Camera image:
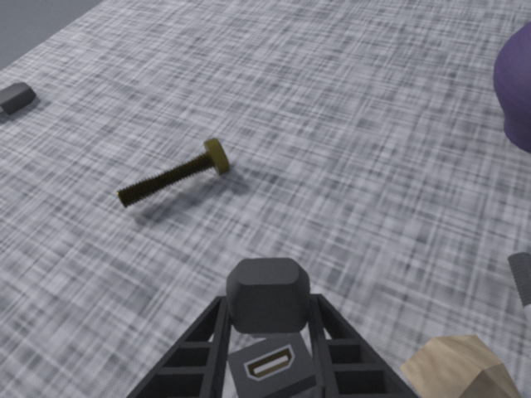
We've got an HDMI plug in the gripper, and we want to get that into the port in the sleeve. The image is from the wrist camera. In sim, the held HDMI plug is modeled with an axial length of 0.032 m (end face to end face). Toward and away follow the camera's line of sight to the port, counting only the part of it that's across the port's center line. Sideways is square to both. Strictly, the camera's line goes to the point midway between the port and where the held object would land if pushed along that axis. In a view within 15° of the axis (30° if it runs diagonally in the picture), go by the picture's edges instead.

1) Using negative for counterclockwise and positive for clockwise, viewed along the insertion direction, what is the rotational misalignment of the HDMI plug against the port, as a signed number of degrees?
+19°

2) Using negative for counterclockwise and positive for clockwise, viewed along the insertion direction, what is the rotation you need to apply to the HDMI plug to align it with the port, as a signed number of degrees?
-19°

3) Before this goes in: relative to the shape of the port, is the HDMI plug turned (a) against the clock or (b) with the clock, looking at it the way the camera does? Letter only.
b

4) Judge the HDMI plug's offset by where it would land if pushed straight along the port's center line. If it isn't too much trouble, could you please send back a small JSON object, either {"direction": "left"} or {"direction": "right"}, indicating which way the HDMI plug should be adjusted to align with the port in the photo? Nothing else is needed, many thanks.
{"direction": "left"}

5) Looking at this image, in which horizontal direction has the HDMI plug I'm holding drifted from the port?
To the right.

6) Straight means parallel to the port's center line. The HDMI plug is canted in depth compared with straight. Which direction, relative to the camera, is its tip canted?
Toward the camera

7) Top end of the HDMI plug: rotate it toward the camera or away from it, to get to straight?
Toward

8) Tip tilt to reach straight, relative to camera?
4° away from the camera.

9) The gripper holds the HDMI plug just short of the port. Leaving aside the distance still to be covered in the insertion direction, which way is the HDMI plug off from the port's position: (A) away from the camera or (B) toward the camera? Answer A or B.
A

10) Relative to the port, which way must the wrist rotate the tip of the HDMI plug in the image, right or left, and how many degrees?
Right, 7 degrees
